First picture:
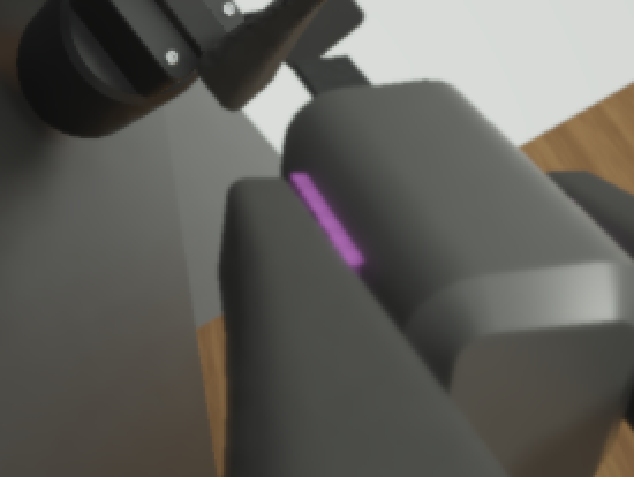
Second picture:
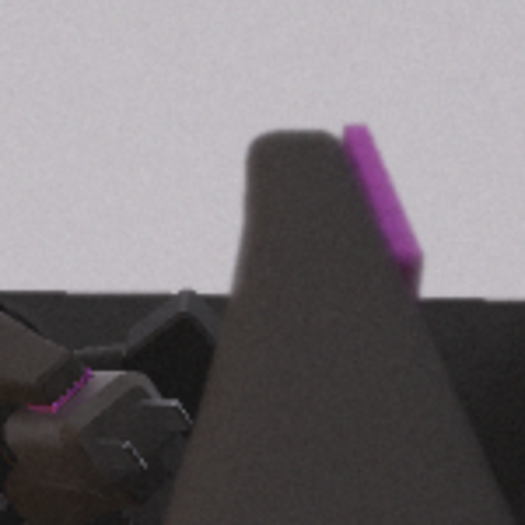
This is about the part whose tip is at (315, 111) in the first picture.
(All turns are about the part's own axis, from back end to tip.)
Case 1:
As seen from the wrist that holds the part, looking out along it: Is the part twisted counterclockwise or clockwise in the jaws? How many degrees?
Counterclockwise, 6°
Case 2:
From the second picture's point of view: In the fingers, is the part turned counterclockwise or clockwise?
Clockwise
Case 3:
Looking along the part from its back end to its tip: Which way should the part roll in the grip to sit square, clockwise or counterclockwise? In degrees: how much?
Clockwise, 6°
